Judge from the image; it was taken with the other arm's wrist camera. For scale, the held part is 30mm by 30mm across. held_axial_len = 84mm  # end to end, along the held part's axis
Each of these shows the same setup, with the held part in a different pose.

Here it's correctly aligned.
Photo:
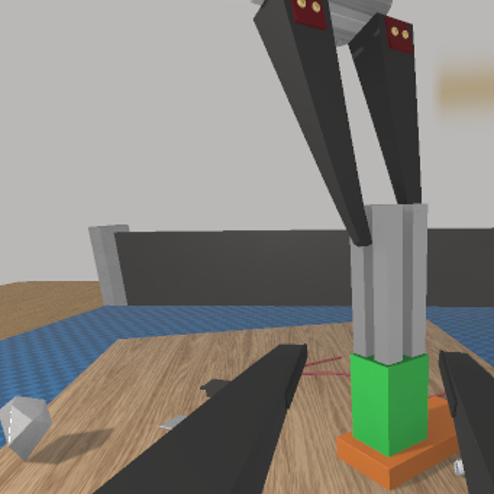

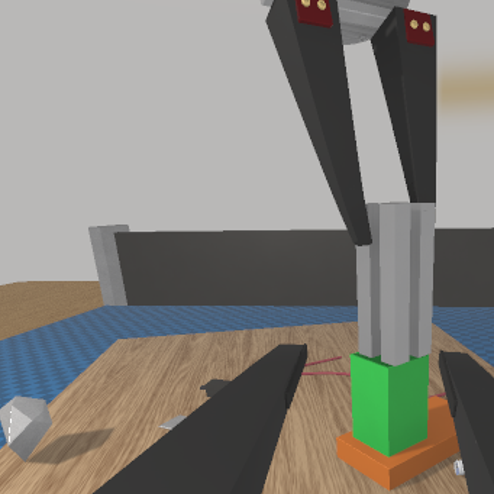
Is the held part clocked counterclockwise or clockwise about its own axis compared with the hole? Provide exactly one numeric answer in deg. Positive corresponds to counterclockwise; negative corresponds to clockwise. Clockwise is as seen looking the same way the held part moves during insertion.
1

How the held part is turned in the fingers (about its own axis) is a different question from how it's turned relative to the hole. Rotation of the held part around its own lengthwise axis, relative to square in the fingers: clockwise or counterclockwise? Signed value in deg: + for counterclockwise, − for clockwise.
11

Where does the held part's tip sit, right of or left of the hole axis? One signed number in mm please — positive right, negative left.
3.3

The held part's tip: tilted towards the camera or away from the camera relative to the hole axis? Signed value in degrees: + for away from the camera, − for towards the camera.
1

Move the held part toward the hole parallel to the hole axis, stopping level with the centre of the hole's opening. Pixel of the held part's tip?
[394, 355]

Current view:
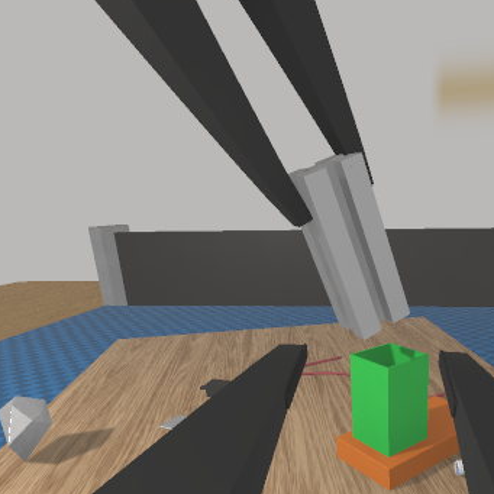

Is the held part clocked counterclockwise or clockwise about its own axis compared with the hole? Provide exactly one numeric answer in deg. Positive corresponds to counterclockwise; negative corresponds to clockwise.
-12

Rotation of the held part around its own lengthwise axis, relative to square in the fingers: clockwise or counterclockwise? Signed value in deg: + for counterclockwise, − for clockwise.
-12

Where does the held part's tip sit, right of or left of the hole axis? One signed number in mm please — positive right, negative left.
-8.6

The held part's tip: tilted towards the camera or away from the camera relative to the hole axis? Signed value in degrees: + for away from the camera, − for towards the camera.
13

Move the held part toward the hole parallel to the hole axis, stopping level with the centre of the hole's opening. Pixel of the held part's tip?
[374, 360]

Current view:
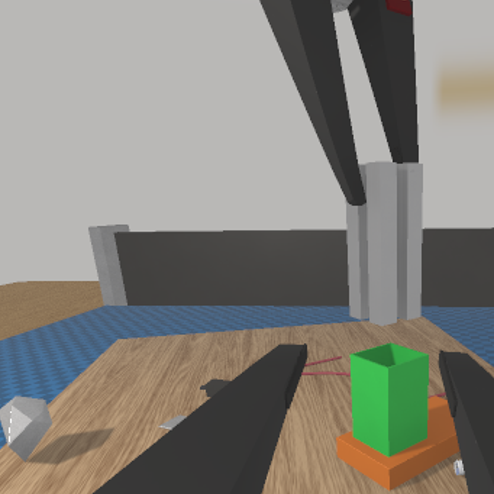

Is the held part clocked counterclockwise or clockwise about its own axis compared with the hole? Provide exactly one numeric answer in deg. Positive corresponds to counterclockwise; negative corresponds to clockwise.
-2

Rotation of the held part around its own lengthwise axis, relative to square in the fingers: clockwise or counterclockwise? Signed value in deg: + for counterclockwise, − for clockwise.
0

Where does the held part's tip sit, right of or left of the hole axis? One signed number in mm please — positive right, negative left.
-2.3

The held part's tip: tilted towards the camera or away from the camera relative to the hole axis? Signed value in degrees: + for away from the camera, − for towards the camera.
0

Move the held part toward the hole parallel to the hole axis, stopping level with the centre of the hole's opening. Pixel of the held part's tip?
[385, 350]

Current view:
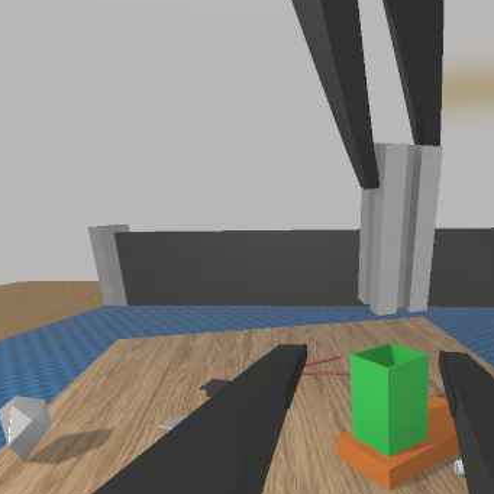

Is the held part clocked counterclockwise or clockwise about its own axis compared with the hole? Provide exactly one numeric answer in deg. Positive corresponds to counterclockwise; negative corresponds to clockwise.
-19

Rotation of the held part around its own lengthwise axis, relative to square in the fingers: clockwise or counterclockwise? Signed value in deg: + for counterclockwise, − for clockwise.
-19

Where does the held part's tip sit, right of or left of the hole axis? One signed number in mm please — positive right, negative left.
1.5

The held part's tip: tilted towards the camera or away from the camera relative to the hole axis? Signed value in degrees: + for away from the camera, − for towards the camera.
7

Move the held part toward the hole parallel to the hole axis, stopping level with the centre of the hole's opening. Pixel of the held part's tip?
[391, 353]
